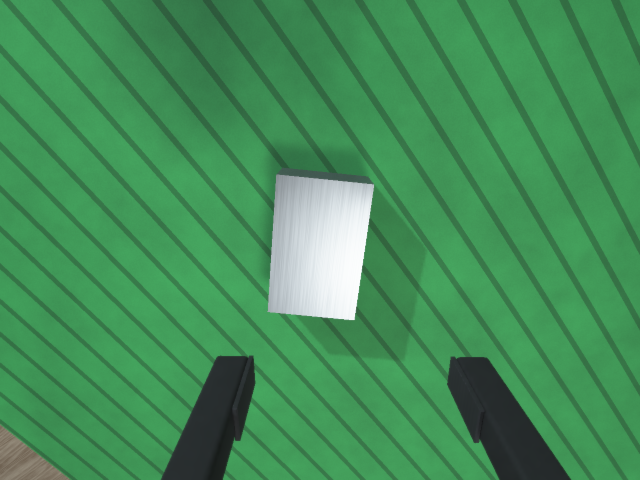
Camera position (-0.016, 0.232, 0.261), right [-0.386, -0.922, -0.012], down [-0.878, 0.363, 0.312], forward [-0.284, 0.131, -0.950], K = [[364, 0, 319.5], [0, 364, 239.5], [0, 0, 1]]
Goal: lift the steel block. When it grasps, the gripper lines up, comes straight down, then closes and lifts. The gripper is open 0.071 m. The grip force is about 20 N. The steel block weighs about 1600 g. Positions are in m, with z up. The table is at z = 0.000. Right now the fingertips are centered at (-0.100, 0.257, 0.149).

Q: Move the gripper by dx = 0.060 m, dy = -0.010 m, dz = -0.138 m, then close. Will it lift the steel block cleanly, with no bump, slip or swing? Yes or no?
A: No
